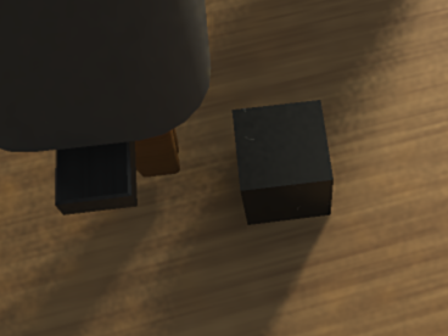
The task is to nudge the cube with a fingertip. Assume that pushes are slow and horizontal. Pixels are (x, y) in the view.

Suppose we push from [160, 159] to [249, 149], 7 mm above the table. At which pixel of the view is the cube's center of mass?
[283, 164]

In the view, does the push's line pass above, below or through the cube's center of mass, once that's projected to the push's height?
Above it

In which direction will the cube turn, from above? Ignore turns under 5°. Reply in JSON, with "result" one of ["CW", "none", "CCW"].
{"result": "CW"}
